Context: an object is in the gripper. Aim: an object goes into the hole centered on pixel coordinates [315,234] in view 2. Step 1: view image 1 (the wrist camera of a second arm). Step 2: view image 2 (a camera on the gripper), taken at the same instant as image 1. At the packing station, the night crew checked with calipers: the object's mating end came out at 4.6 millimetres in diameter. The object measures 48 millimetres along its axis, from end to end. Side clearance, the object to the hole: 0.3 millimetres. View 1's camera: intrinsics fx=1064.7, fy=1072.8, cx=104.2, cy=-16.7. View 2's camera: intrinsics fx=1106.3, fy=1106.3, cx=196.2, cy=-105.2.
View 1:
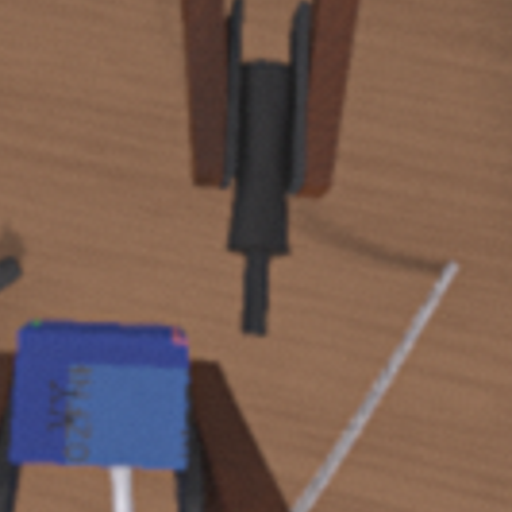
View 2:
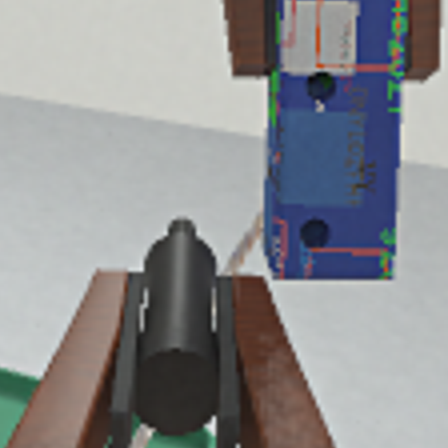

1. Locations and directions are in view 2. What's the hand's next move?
Swing the object's tail end 4.5° right and 2.6° closer to the camera, pivoting on its tip. Shift the object 21.0 mm right and 7.5 mm farther from the camera. Then guide it straight in.
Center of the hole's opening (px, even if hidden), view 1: (124, 331)
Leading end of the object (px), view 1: (253, 334)
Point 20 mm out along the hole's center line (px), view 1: (128, 213)
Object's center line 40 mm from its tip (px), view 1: (263, 110)
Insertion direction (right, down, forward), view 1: [-0.04, 0.95, -0.32]
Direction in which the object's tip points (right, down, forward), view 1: [-0.10, 0.92, -0.39]
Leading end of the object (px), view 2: (182, 230)
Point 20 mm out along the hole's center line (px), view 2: (337, 281)
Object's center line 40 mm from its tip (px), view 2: (177, 358)
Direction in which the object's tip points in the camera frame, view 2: [0.00, -0.11, 0.99]
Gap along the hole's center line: 0.4 mm
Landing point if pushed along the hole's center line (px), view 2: (181, 229)
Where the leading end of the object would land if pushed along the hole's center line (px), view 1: (253, 337)
